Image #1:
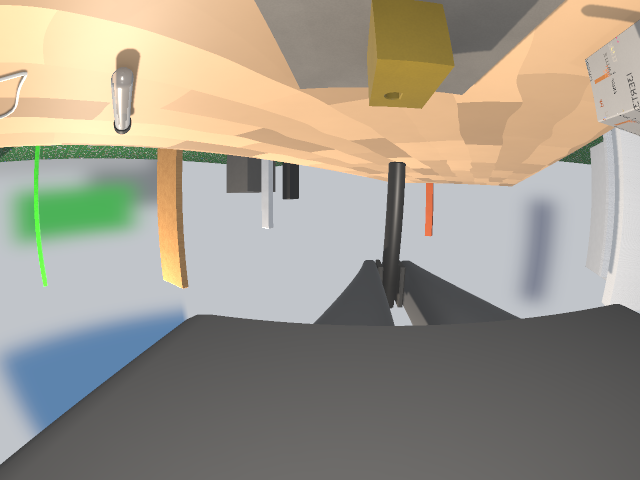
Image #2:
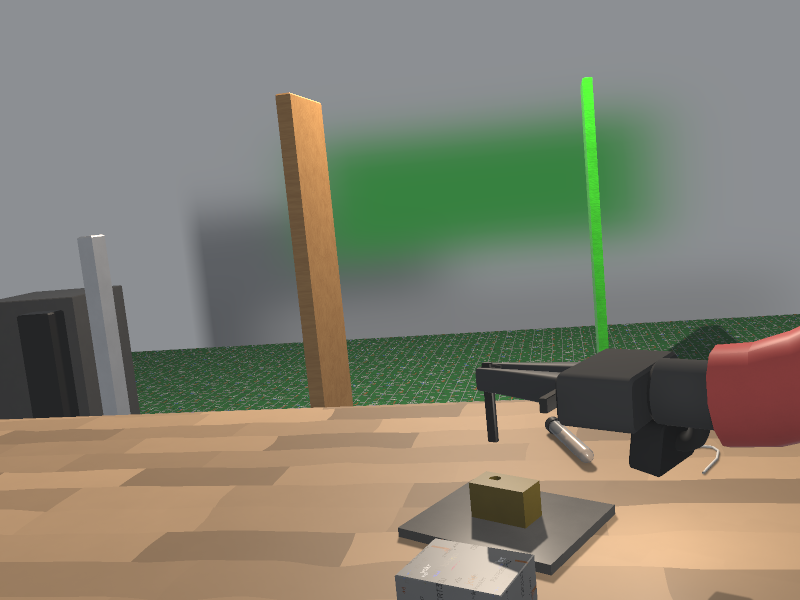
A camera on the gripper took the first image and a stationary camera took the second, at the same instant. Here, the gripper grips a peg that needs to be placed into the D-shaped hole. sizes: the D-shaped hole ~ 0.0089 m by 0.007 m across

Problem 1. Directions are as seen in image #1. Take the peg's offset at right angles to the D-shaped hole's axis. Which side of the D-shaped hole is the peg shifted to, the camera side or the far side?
The camera side, 1.5 mm.
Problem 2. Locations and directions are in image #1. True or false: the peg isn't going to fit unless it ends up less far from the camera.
False
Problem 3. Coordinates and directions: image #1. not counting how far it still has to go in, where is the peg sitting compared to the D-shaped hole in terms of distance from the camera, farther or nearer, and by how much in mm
nearer, 1.5 mm
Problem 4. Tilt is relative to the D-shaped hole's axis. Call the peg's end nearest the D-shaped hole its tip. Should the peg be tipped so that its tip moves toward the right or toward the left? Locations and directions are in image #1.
Its tip should move toward the left.
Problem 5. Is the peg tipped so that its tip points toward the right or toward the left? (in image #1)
Its tip points toward the right.
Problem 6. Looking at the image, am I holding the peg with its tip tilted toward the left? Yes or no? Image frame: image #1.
No
